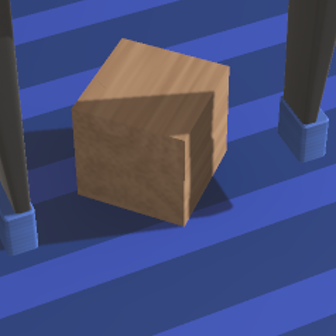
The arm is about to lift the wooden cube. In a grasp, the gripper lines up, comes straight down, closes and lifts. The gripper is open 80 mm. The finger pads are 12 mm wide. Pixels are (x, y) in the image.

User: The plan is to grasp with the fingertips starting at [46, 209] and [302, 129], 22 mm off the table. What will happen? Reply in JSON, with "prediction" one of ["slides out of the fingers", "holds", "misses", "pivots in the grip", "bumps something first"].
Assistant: {"prediction": "slides out of the fingers"}
